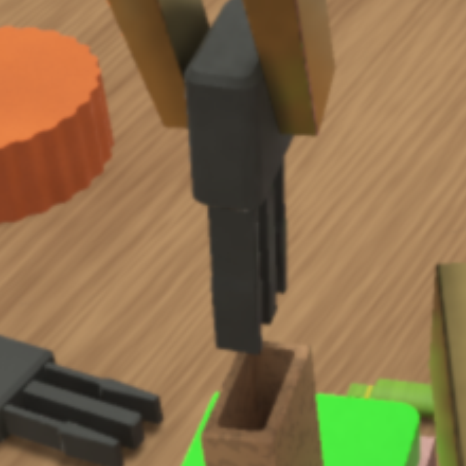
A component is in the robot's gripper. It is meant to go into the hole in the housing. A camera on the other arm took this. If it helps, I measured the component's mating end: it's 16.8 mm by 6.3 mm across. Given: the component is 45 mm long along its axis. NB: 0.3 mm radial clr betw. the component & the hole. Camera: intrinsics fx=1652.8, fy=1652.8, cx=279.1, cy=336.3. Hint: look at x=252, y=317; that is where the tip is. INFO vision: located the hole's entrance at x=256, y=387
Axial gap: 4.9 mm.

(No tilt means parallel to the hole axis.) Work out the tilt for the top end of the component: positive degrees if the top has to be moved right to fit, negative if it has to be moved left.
-4°

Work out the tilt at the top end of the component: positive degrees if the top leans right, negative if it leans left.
+4°

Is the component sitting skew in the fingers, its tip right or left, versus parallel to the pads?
left

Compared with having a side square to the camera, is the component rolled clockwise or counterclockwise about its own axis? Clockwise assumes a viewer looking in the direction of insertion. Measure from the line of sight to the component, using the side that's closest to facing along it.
clockwise

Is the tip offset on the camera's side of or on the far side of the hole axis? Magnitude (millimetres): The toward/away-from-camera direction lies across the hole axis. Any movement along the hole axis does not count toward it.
9 mm to the far side

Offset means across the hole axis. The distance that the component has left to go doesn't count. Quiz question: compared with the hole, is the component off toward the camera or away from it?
Away from it

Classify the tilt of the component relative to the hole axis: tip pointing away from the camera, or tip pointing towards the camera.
away

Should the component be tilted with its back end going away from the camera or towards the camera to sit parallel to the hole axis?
away
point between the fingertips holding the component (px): x=249, y=96
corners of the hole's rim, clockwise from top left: x=250, y=345, x=296, y=350, x=263, y=432, x=214, y=427
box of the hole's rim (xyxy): [214, 345, 296, 432]
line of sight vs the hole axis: 50°
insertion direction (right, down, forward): [0.10, 0.78, 0.62]
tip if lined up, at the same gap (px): x=252, y=359
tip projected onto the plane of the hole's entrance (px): x=255, y=344
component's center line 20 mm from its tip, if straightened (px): x=236, y=197
